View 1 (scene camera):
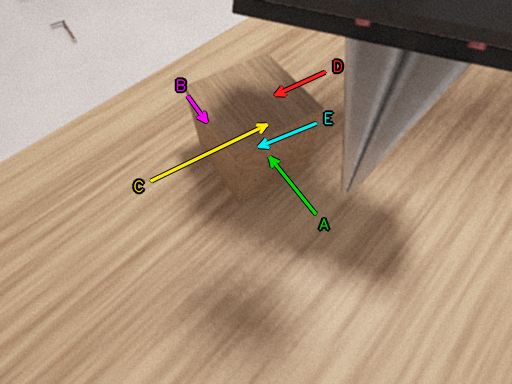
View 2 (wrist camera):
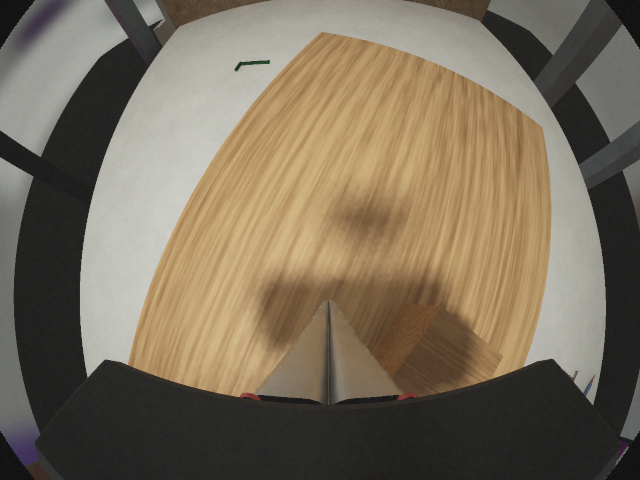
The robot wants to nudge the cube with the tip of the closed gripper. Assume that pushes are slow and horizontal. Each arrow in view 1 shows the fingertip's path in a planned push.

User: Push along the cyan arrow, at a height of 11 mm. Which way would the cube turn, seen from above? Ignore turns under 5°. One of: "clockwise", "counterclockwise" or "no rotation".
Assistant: no rotation
